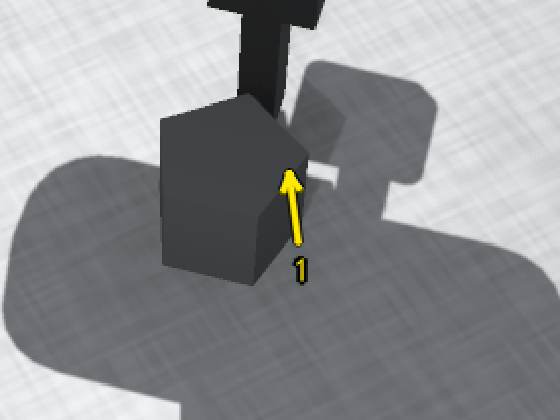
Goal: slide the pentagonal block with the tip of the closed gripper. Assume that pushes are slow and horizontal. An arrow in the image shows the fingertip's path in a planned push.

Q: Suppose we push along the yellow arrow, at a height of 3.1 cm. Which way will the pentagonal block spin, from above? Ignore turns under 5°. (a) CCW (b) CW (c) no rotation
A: a
